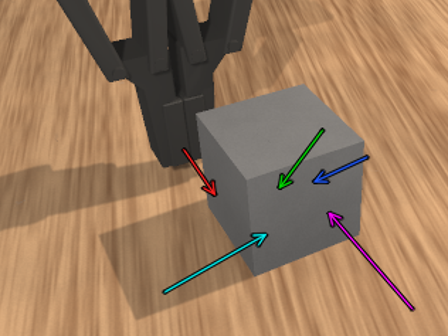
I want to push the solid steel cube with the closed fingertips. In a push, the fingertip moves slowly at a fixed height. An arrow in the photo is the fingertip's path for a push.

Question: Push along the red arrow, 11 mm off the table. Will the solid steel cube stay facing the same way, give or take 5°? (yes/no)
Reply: no
